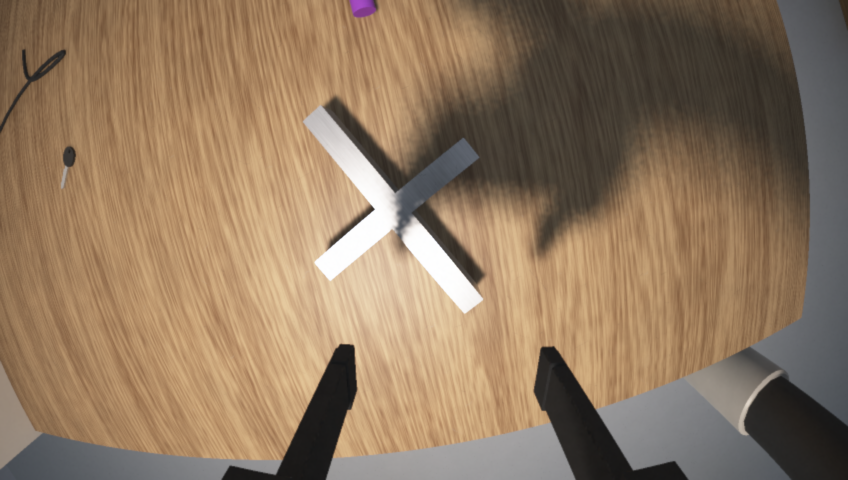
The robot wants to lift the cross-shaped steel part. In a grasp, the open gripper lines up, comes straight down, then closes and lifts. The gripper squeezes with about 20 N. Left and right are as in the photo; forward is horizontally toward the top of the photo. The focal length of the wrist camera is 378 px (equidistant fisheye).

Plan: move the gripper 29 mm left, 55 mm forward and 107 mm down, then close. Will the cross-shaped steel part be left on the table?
No

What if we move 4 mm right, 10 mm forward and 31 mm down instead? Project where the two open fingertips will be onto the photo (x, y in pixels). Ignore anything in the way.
(374, 320) and (531, 321)

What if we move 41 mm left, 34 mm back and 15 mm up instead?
(271, 437) and (443, 452)

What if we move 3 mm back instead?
(356, 373) and (535, 374)

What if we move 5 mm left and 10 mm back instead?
(347, 385) and (524, 388)
